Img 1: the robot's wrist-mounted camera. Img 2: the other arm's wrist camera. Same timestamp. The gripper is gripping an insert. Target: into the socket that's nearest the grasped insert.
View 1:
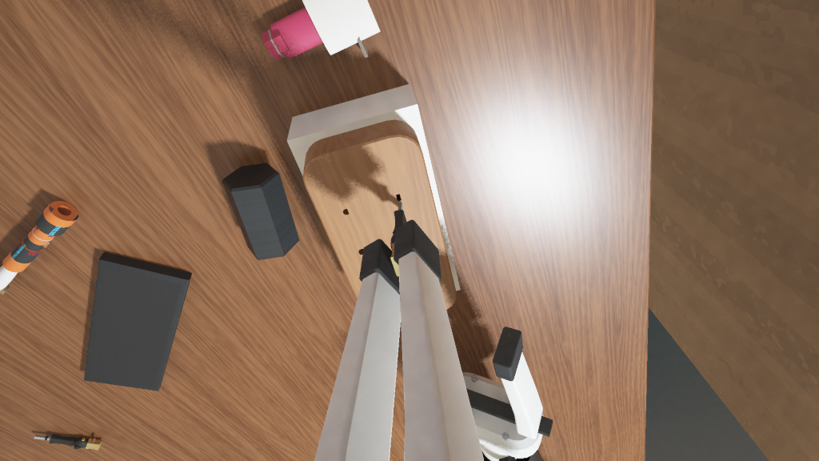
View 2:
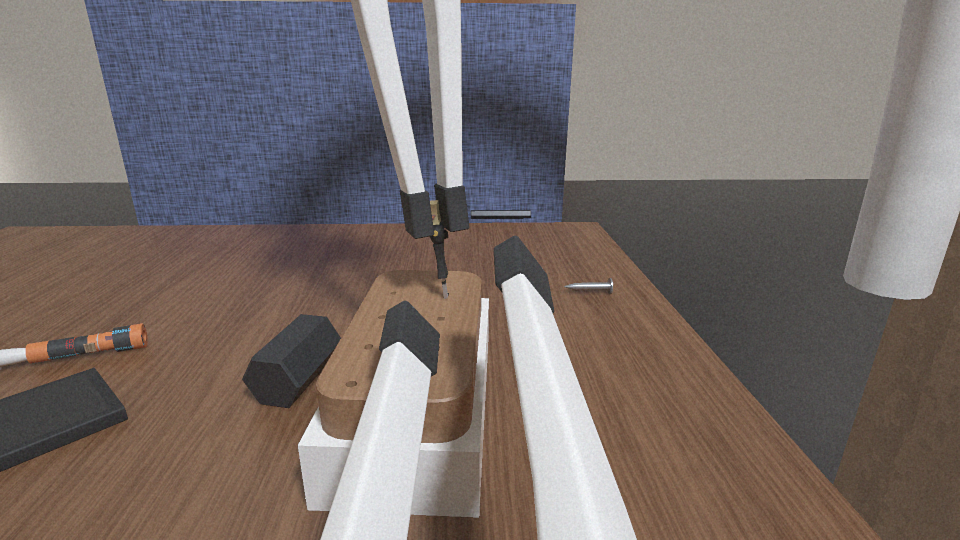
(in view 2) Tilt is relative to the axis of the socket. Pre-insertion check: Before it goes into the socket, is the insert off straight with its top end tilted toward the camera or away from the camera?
Its top end is tilted 4° away from the camera.

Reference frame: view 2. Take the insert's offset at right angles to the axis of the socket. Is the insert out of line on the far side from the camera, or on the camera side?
On the camera side, 4 mm.

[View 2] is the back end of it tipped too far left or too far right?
left
